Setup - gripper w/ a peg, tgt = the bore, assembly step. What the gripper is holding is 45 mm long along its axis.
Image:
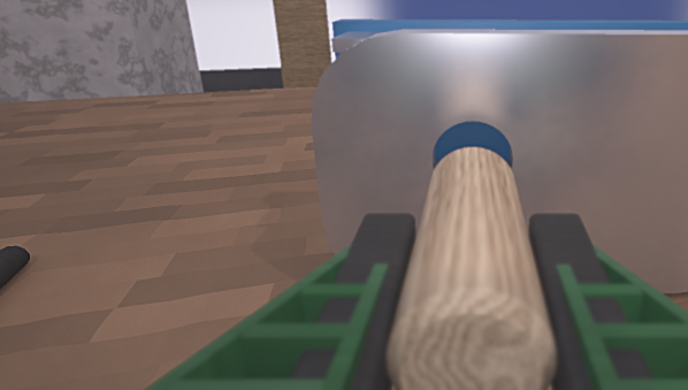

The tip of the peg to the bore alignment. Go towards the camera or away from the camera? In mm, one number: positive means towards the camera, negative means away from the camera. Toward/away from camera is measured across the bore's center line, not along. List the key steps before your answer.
Leading end at (472, 184), bore at (472, 159)
Gap along the axis ≈ 10.2 mm
Pushed straight in, it lands at (472, 163)
Its miss has a component of 3.9 px away from the camera
Scale that way ≈ 4.28 px/mm
Offset = 3.9 / 4.28 = 0.9 mm
Answer: 0.9

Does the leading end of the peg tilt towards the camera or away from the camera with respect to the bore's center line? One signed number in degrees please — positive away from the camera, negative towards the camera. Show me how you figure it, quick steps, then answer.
If it were straight, the peg would be seen about 26° from end-on
It's seen about 23° from end-on
Its tail end leans 26 - 23 = 3° towards the camera, so its leading end points away from the camera
Answer: 3
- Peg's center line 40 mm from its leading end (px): (471, 335)
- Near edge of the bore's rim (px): (472, 121)
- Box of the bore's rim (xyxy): [432, 121, 512, 195]
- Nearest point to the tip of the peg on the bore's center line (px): (472, 180)
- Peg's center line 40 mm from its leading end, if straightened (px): (472, 356)
